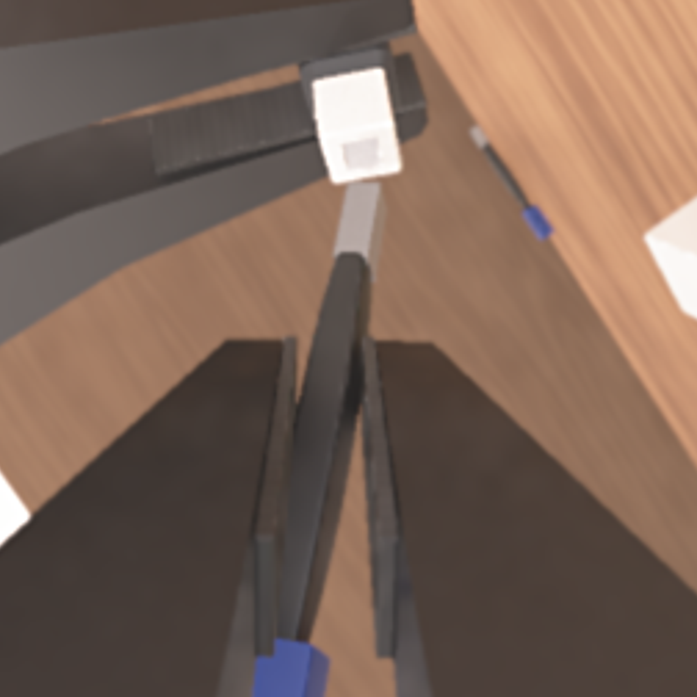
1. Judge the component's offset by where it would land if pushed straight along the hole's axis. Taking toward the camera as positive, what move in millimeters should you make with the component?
3.8 mm
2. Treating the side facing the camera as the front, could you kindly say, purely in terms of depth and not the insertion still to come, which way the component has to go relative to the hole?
Toward the front
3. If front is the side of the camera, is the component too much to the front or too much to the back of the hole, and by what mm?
Too much to the back, 3.8 mm.
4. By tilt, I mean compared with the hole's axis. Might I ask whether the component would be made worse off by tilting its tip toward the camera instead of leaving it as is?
No
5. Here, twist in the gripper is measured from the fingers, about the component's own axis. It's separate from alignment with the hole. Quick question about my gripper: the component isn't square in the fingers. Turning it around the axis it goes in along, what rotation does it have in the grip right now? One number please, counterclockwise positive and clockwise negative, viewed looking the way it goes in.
12°
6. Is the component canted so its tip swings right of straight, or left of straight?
Right
